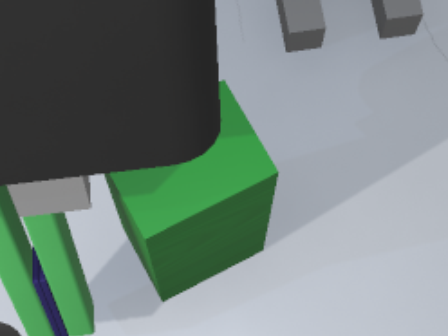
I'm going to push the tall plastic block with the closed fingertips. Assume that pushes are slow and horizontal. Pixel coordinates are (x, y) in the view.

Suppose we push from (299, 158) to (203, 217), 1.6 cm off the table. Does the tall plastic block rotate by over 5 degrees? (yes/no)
no

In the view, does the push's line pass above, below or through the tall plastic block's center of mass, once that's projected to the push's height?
Through it

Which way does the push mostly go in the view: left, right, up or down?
left
